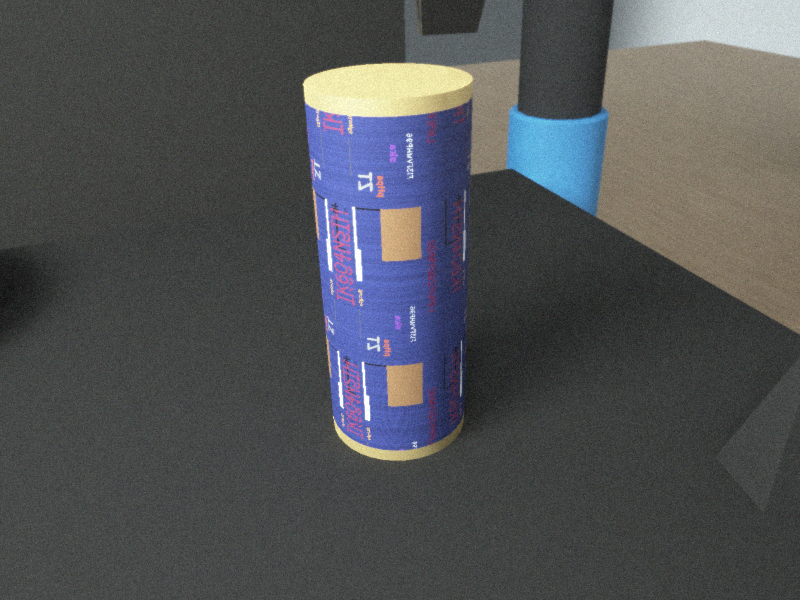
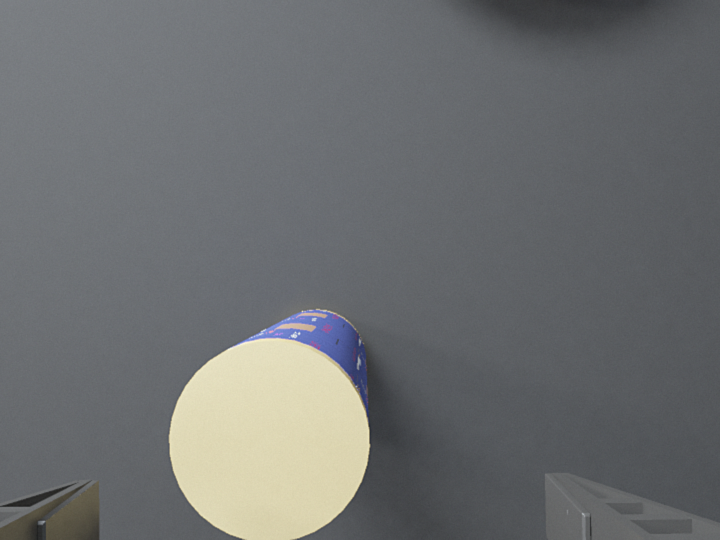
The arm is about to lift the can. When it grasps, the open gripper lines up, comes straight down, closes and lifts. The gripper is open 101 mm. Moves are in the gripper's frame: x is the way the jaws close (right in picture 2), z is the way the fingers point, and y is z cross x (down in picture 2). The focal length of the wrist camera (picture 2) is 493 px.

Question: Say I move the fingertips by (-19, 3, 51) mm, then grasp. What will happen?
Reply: It's held firmly, and lifts cleanly.

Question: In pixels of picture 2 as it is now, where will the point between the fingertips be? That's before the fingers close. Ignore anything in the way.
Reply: (276, 445)
